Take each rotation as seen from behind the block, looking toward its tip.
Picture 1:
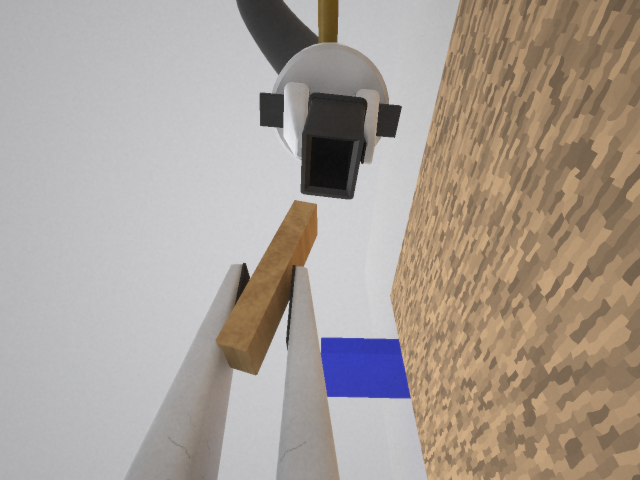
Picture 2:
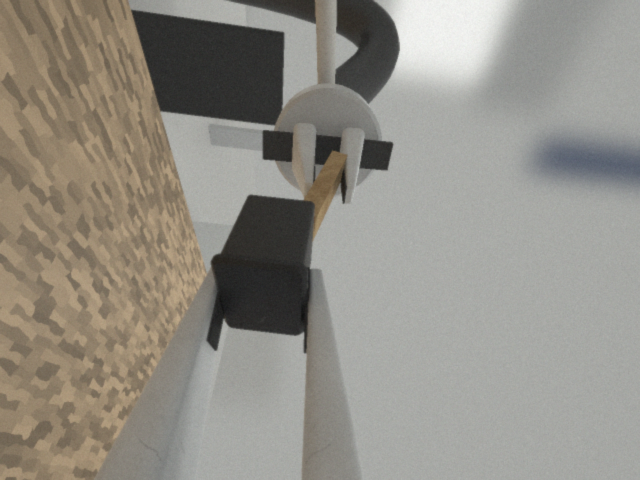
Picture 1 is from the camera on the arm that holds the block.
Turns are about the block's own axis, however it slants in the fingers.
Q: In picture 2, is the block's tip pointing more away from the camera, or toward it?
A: Toward
